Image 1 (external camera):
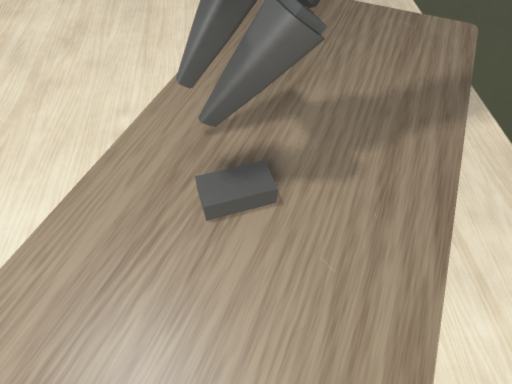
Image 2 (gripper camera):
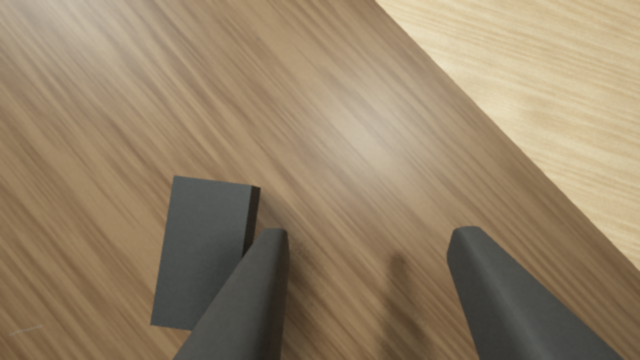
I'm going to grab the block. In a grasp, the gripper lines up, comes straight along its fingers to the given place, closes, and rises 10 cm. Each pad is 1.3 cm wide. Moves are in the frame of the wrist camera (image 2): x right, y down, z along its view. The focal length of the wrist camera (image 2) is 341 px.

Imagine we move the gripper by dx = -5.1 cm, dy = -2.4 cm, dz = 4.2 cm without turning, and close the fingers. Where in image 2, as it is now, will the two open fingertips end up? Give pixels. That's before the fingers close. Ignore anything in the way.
[162, 158] and [269, 156]

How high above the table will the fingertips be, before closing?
0.9 cm

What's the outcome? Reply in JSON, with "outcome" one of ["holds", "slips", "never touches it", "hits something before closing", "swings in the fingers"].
{"outcome": "holds"}
